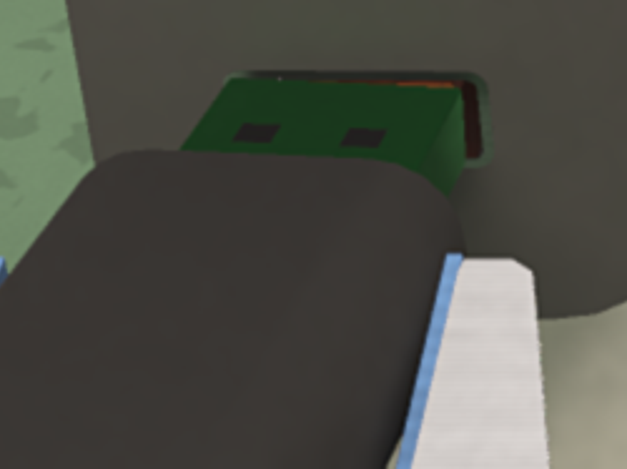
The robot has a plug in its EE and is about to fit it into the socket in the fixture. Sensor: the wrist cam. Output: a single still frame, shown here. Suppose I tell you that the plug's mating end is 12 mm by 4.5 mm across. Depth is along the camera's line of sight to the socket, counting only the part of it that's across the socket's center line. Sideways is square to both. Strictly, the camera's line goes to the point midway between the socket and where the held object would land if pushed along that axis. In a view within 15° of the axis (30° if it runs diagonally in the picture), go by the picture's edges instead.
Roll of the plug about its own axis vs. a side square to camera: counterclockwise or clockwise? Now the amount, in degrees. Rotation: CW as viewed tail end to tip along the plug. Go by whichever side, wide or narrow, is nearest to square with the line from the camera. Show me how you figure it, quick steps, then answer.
Across its tip, its midline runs from (231, 115) to (465, 125)
Square to the camera, that would run from (244, 60) to (451, 180)
So it's rolled about 31° counterclockwise
So: 31° counterclockwise
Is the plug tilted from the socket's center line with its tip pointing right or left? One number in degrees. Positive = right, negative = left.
+7
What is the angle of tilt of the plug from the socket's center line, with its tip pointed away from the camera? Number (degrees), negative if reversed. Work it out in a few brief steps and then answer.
Tip at (348, 120)
20 mm back along its center line: (212, 341)
If it were straight, that would be at (249, 398)
The difference has a component of 39.8 px towards the camera
At about 17.34 px/mm, that's 39.8 / 17.34 = 2.3 mm
Its tail end leans asin(2.3 / 20) = 7° that way, so its tip points away from the camera
So: +7
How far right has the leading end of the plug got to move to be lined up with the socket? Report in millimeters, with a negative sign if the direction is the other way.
+0.5
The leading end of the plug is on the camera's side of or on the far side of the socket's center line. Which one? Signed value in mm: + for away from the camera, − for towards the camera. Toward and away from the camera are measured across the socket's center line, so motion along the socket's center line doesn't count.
-1.1
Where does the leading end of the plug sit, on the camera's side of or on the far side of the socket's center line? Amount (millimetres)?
1.1 mm to the camera's side
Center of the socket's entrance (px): (359, 118)
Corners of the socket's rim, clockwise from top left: (232, 78), (476, 80), (484, 158), (244, 157)
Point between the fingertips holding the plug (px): (232, 291)
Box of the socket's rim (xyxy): [232, 78, 484, 158]
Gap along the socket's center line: 1.7 mm
